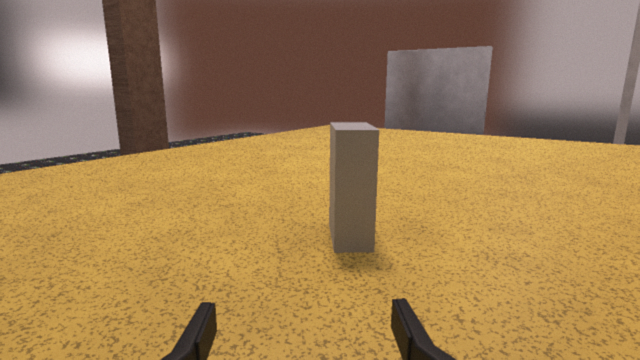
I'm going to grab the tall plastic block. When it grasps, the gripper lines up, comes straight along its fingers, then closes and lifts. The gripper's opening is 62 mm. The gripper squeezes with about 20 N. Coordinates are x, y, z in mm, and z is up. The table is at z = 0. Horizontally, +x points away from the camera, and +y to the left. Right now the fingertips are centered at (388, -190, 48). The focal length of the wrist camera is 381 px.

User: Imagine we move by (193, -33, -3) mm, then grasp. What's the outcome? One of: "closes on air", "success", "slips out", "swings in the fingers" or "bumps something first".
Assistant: success

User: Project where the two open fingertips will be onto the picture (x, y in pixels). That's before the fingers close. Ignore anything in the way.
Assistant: (315, 186) and (388, 186)

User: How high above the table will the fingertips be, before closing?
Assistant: 45 mm
